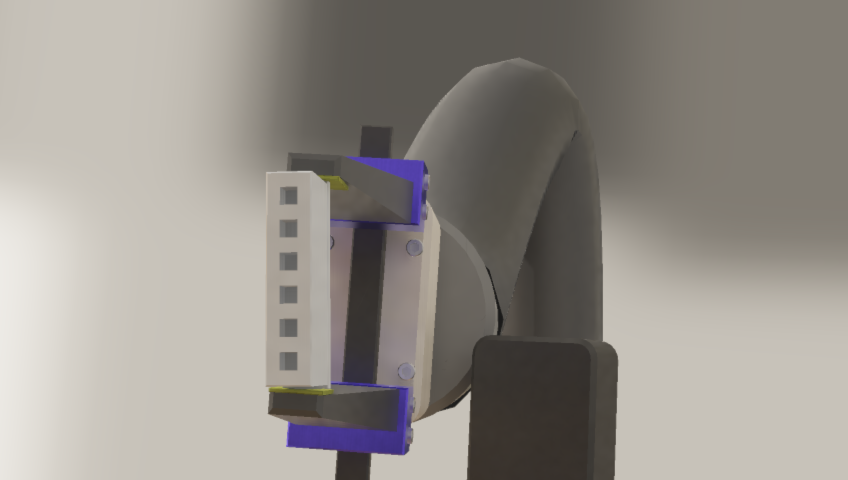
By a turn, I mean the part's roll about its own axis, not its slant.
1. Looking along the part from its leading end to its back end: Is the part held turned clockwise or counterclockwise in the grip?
Counterclockwise
